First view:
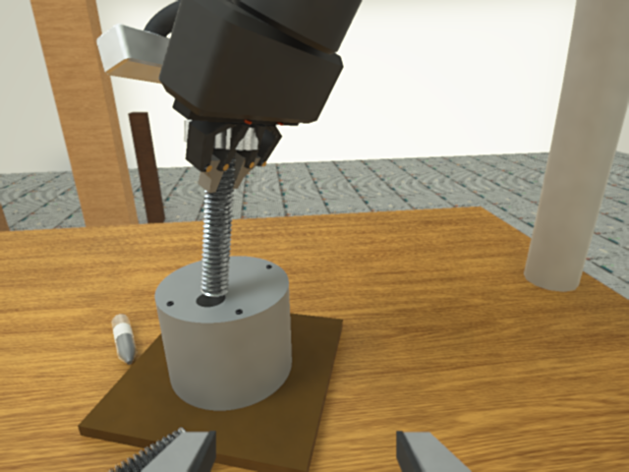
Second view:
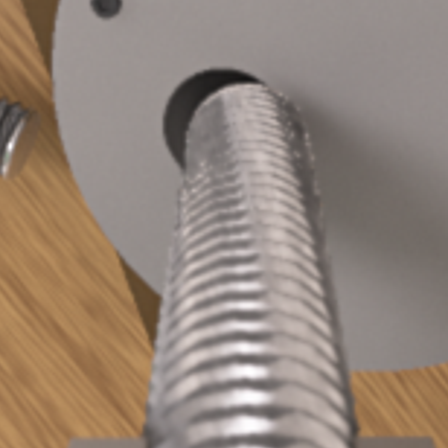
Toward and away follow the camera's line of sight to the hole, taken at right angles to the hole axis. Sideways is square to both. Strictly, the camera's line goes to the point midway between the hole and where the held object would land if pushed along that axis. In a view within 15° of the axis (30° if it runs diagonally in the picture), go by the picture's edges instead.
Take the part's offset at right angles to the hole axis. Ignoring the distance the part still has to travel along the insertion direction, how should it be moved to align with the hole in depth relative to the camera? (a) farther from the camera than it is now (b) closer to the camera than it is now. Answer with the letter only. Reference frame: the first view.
b
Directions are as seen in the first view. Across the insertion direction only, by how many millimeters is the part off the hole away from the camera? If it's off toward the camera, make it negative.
+3 mm
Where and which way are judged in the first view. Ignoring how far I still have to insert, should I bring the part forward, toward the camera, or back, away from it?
I should bring it forward.
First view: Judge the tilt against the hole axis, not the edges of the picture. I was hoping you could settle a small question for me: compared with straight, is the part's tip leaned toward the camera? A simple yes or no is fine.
Yes
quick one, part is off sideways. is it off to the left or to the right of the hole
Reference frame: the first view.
to the right
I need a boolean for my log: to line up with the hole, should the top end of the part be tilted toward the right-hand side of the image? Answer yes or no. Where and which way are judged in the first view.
no
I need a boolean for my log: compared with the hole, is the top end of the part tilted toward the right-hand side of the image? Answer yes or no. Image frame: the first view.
yes
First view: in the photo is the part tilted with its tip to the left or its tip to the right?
left
